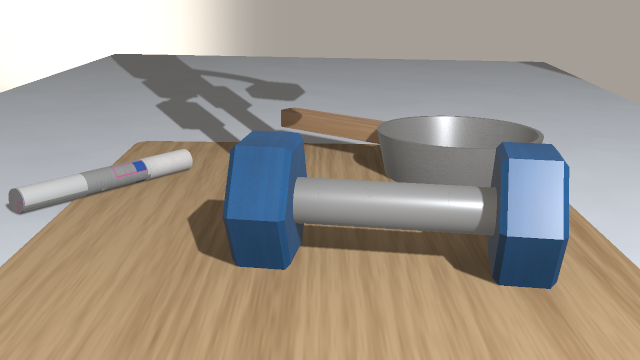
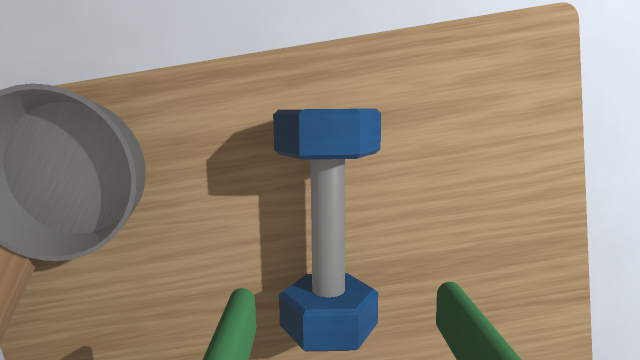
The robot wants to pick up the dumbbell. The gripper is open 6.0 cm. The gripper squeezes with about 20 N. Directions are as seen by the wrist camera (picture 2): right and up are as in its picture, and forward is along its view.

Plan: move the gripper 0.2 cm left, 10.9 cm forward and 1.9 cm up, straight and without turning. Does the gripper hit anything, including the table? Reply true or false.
false

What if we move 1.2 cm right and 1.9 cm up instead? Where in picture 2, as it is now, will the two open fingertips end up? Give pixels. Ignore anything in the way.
(291, 255) and (471, 250)

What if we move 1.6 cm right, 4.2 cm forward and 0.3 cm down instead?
(308, 286) and (444, 282)
